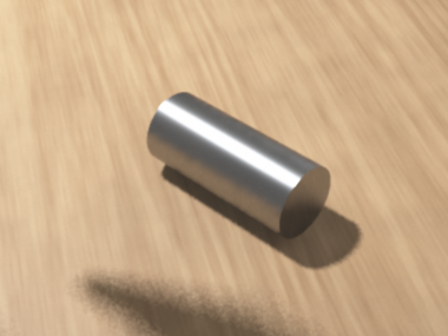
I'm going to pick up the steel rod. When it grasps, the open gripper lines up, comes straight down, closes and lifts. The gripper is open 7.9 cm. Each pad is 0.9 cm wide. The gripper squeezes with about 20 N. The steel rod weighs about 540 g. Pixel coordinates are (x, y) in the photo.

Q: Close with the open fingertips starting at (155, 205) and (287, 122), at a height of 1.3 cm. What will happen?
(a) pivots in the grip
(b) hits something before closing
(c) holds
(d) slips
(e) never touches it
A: c
